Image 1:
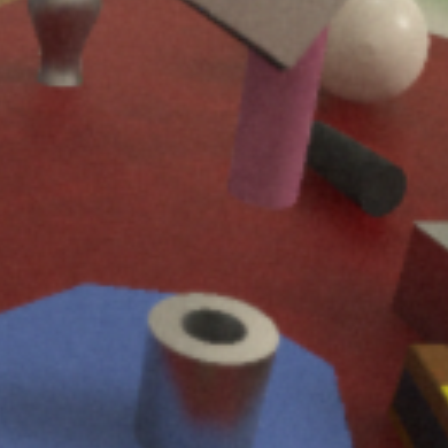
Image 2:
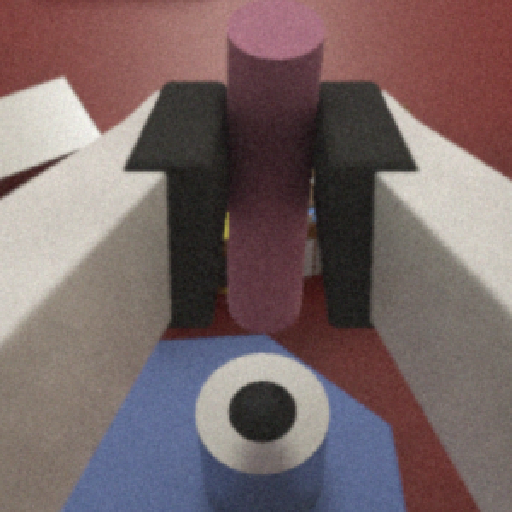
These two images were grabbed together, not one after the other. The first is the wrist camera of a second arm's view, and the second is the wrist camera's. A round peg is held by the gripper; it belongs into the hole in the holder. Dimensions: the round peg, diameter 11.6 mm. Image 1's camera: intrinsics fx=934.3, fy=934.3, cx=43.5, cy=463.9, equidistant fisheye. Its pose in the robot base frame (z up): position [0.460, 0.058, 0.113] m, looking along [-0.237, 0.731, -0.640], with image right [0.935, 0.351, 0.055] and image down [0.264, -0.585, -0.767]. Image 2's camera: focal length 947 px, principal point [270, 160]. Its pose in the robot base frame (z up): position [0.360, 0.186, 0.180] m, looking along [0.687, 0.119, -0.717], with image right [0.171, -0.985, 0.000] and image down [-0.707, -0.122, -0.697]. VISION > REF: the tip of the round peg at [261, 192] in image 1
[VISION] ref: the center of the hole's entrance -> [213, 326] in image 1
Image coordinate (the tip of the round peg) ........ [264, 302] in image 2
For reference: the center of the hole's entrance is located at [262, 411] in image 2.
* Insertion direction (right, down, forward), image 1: [-0.05, 0.77, 0.64]
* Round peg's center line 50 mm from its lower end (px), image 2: [274, 60]
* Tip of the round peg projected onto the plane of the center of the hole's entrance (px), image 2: [265, 391]
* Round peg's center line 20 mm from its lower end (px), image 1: [281, 78]
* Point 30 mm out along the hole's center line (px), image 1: [240, 170]
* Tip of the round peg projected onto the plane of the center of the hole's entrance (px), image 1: [235, 331]
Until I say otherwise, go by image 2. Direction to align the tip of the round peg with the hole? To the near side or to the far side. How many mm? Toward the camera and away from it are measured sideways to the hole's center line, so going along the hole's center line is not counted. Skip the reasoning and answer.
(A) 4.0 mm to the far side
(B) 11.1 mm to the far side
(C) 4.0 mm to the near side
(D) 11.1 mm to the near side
C
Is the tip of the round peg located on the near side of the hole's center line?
No
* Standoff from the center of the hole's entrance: 27.0 mm
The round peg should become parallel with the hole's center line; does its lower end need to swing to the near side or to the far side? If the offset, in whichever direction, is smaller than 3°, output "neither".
neither
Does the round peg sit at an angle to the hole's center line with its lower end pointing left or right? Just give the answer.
Left
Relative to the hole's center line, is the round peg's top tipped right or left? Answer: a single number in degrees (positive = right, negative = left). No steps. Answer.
2
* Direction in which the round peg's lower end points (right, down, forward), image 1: [-0.05, 0.75, 0.66]
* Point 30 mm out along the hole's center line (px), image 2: [261, 312]
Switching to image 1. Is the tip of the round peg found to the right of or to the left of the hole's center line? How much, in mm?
Right, 4.0 mm
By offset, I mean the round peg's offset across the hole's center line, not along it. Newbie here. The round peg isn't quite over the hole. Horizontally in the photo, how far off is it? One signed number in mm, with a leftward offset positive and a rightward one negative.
-4.0 mm
